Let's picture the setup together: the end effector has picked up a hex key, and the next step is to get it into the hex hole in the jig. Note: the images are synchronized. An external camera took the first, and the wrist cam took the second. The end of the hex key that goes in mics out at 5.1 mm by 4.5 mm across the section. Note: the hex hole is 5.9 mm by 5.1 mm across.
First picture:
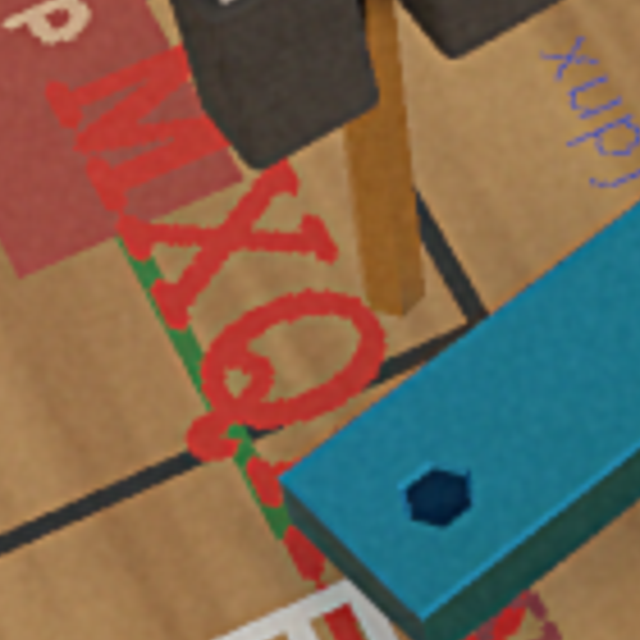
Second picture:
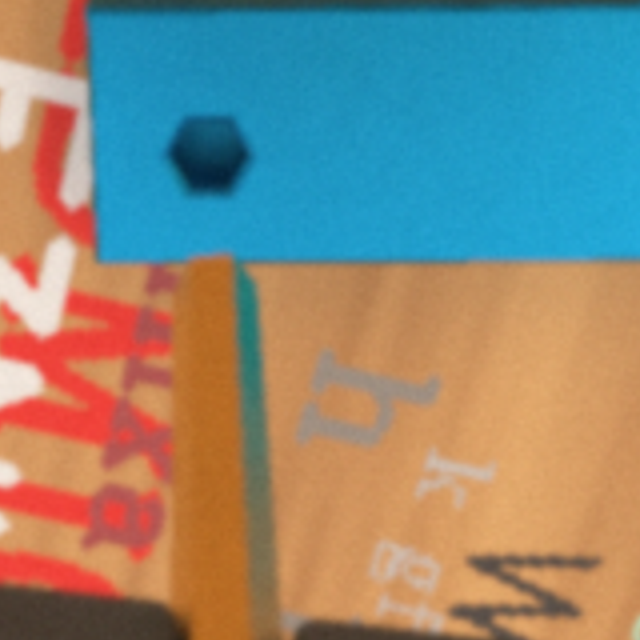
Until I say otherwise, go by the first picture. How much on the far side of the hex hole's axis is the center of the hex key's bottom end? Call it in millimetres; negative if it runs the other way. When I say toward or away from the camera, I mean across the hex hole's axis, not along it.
+1
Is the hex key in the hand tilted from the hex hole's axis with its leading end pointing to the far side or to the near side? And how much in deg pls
3 degrees to the far side
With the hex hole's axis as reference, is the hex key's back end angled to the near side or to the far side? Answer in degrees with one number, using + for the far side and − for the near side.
-3
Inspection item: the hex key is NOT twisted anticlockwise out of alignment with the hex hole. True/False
False
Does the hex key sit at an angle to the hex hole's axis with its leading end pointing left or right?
left
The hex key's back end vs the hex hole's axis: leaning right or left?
right
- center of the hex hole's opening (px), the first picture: (437, 493)
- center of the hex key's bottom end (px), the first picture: (393, 292)
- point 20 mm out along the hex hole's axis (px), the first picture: (404, 365)
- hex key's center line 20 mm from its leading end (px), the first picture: (377, 151)
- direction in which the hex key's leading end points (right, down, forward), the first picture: [-0.06, 0.47, 0.88]
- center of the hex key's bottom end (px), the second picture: (215, 286)
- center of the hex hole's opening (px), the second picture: (208, 157)
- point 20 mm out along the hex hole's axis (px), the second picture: (201, 250)
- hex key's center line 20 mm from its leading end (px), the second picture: (220, 450)
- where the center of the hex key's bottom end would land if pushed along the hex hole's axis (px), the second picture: (223, 148)
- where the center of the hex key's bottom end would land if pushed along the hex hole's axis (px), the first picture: (441, 480)
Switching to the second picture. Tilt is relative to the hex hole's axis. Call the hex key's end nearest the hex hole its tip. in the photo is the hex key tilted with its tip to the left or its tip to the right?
left
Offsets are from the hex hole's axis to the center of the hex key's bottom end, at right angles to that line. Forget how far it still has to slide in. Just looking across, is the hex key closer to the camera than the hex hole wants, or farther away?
closer
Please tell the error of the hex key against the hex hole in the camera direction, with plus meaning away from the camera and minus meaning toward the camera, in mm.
-1 mm
